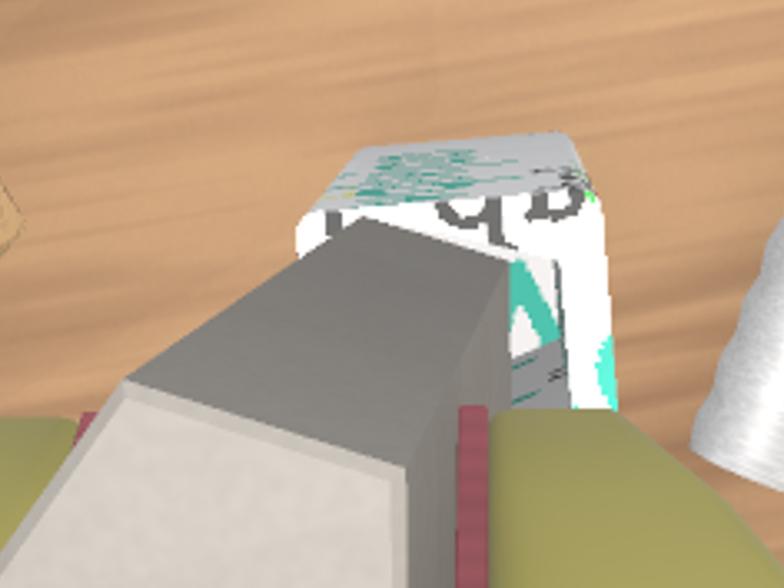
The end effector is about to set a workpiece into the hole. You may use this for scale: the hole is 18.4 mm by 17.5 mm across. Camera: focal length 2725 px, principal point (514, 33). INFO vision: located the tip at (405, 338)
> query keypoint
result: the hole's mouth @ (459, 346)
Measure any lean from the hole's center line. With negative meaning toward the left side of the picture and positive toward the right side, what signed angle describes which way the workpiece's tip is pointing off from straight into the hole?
+3°

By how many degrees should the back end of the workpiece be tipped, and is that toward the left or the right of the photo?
3°, toward the right.

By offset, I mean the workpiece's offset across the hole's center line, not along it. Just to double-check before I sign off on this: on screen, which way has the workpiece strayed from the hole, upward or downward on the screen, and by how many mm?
Upward, 1 mm

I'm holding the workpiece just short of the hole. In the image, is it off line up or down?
up

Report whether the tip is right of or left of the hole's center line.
left

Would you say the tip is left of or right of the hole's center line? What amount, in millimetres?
left, 4 mm

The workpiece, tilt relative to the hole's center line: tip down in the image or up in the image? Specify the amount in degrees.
down, 1°

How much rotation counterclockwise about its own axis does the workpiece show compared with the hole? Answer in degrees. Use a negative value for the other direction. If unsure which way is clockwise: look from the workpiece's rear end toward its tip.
-4

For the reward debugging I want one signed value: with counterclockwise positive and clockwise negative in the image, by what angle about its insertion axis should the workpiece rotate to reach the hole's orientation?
4°
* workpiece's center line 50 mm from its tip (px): (332, 440)
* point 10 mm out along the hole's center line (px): (457, 366)
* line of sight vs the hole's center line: 8°
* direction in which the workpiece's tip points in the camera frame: [0.04, 0.00, 1.00]

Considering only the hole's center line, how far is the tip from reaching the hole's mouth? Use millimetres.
Can't tell exactly from nearly end-on: roughly 0 to 14 mm. A side view would settle it.
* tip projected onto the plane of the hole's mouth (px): (406, 333)
